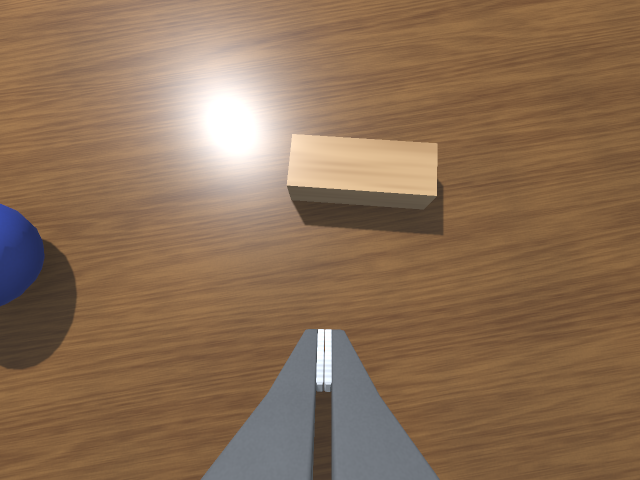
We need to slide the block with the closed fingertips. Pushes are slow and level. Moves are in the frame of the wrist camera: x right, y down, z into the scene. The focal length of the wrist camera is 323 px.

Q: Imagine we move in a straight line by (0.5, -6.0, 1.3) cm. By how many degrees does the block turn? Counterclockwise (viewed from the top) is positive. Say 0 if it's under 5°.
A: -15

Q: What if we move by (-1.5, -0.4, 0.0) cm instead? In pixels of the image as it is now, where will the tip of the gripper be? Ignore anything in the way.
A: (281, 322)

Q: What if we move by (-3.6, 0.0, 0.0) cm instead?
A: (224, 333)

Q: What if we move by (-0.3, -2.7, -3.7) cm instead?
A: (314, 263)

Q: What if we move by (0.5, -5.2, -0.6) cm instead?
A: (340, 183)

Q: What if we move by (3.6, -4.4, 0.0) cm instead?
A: (424, 209)
